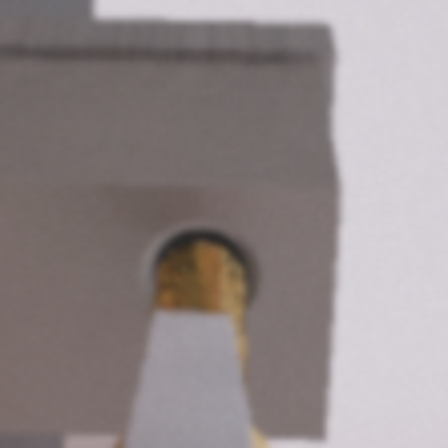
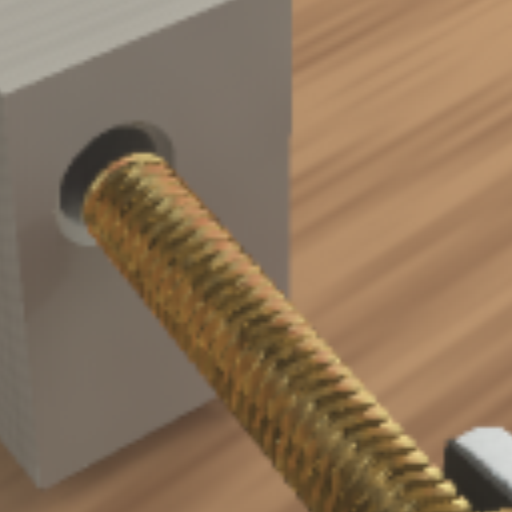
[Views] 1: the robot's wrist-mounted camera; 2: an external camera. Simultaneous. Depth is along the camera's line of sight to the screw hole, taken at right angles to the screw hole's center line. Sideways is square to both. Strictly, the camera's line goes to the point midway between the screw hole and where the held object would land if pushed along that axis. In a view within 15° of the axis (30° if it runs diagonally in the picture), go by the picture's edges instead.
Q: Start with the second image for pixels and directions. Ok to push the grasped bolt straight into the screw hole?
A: No. Swing the grasped bolt's tail end 5° up in the image and 3° away from the camera, pivoting on its leading end. Then guide it straight in.
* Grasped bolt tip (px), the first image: (199, 283)
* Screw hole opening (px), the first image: (199, 276)
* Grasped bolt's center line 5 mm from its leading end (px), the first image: (198, 296)
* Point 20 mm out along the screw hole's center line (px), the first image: (198, 345)
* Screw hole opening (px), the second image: (115, 184)
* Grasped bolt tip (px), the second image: (125, 194)
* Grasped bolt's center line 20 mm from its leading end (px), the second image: (216, 302)
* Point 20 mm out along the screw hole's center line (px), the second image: (219, 283)
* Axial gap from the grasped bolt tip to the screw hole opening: 2 mm
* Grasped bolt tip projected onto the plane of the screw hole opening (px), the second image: (115, 184)
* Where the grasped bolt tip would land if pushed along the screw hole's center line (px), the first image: (199, 277)
